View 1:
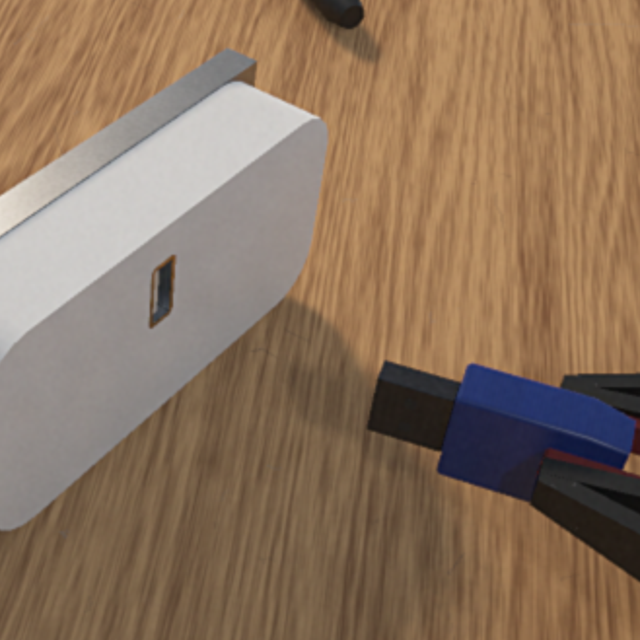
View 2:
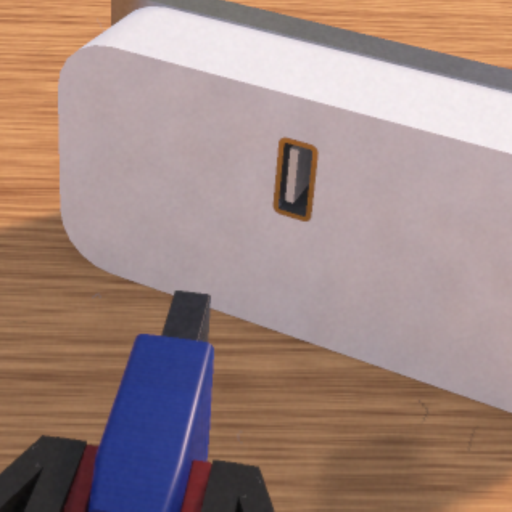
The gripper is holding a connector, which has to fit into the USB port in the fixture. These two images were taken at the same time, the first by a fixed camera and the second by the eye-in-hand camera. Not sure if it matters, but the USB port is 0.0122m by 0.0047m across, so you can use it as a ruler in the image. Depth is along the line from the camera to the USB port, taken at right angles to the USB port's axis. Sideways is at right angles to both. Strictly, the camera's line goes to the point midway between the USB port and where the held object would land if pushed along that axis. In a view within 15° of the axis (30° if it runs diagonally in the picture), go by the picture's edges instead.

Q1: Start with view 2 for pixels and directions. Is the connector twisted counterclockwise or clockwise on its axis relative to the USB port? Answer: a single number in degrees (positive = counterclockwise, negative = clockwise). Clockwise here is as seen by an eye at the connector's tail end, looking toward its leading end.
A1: 1
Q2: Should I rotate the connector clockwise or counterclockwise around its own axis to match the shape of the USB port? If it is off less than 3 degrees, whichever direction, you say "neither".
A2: neither
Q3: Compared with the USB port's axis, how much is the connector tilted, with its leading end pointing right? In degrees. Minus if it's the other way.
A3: -15
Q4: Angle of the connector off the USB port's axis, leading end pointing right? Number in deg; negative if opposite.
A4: -15
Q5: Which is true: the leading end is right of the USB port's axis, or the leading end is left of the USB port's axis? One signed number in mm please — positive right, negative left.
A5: 2.0
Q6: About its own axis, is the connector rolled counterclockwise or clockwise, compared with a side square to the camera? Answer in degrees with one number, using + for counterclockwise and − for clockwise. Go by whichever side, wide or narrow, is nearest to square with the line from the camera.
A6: 10
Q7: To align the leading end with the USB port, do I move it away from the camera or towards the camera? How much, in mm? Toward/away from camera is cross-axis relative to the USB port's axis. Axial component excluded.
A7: away, 2.2 mm
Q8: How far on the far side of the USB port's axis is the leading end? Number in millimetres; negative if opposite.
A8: -2.2
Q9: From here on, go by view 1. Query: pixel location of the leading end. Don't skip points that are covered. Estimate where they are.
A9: (374, 394)
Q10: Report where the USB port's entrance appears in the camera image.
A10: (162, 292)
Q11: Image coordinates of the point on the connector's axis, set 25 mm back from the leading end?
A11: (537, 444)
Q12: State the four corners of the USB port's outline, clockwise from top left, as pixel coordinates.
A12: (154, 272), (172, 258), (169, 311), (152, 324)
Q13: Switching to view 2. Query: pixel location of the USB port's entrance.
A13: (295, 180)
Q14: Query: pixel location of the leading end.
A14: (191, 329)
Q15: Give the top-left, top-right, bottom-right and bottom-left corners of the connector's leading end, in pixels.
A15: (174, 288), (211, 293), (207, 369), (172, 364)
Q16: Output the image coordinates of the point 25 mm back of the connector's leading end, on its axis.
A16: (150, 477)
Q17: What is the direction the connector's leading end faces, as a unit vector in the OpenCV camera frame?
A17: [0.15, -0.48, 0.87]
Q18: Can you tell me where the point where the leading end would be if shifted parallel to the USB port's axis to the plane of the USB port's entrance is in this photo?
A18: (312, 179)
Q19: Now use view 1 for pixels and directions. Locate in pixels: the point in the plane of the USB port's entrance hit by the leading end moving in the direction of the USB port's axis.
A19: (172, 279)
